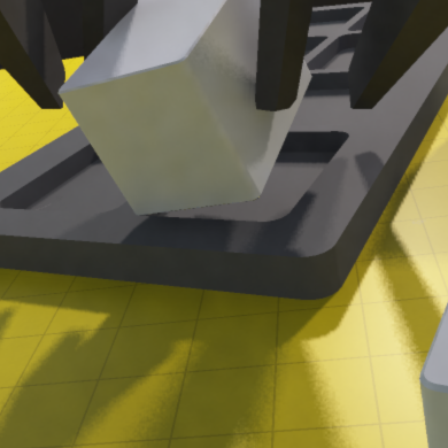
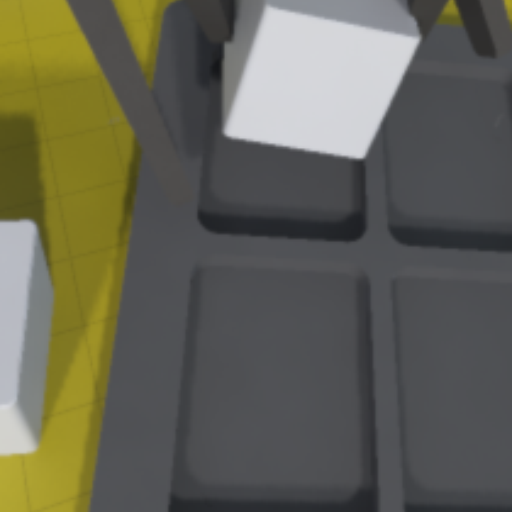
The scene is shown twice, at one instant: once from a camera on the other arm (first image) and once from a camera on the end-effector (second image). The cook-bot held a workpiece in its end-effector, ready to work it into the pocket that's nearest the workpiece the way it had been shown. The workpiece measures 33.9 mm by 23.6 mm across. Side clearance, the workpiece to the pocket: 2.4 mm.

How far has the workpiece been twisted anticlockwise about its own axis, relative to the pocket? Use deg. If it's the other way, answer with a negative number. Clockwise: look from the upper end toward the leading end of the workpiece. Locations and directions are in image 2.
1

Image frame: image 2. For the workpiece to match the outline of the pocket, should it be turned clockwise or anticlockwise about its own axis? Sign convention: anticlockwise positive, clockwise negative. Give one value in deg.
-1

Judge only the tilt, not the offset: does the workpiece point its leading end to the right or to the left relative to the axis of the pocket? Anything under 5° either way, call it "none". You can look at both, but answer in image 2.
Left

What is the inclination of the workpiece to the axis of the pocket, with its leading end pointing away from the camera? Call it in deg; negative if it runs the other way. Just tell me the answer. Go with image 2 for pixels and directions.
-18

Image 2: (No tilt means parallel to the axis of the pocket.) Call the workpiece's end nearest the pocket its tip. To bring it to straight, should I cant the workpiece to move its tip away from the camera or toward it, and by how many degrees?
Tip away from the camera, 18°

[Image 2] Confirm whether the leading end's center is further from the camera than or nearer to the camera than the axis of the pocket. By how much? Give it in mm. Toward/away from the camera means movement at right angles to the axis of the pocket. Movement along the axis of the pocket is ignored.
Further, 6.1 mm

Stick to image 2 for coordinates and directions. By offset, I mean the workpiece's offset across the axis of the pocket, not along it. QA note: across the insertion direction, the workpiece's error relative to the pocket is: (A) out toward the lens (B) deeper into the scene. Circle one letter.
B
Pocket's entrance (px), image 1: (248, 169)
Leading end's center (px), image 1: (228, 142)
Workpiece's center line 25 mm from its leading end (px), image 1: (161, 19)
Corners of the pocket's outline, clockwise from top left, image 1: (127, 214), (224, 132), (353, 130), (281, 222)
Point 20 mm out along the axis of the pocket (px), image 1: (229, 64)
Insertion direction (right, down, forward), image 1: [0.18, 0.95, 0.26]
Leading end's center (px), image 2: (289, 80)
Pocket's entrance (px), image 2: (285, 134)
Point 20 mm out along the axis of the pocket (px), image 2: (301, 70)
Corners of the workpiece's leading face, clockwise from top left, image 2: (223, 10), (342, 35), (365, 160), (222, 137)
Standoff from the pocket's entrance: 7.9 mm
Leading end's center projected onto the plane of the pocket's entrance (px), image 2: (283, 104)
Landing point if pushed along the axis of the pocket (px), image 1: (236, 184)

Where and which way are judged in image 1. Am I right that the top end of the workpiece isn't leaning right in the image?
Yes

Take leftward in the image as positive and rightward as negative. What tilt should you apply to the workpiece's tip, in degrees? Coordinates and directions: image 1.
16°

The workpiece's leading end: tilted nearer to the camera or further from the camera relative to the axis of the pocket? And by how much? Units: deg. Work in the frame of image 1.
Further, 10°

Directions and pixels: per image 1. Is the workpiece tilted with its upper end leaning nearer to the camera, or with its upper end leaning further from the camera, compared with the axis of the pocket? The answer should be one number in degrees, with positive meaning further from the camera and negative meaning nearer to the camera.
-10
